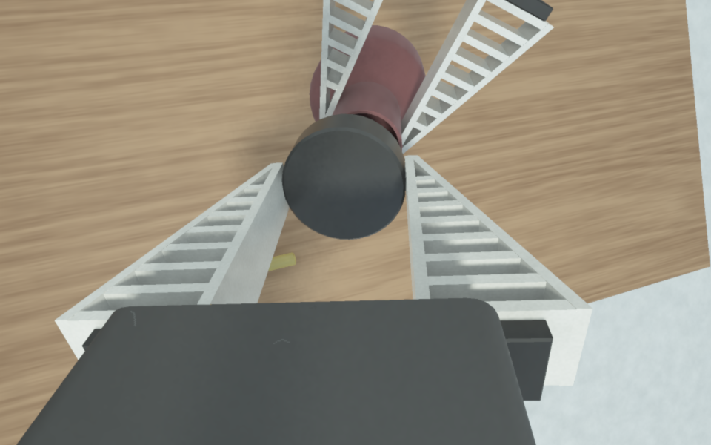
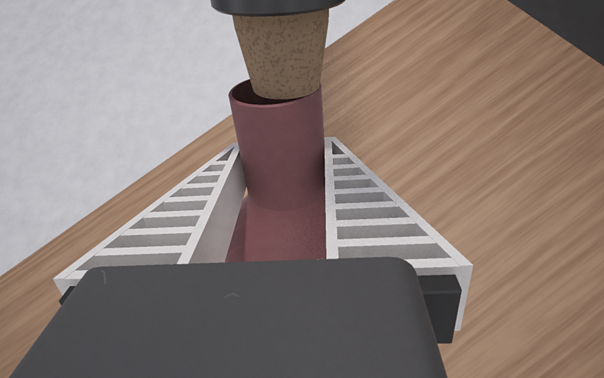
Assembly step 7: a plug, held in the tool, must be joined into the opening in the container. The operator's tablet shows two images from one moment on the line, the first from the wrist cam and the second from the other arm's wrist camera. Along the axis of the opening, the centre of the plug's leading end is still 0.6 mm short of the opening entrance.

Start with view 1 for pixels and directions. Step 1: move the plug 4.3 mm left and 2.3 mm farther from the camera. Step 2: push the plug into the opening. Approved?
No. That move goes the wrong way. Shift the plug 4.3 mm right and 2.3 mm farther from the camera. Then slide it straight in.
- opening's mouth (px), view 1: (362, 148)
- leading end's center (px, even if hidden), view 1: (354, 143)
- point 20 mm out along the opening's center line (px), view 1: (360, 167)
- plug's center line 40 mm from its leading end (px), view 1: (344, 180)
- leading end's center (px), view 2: (286, 86)
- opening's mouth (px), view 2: (274, 87)
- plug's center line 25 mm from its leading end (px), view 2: (281, 16)
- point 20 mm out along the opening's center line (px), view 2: (267, 34)
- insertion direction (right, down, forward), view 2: [0.08, 0.82, 0.56]
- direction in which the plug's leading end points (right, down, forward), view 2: [0.05, 0.81, 0.58]
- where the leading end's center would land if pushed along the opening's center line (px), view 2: (286, 87)
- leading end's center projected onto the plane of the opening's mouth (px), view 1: (354, 142)
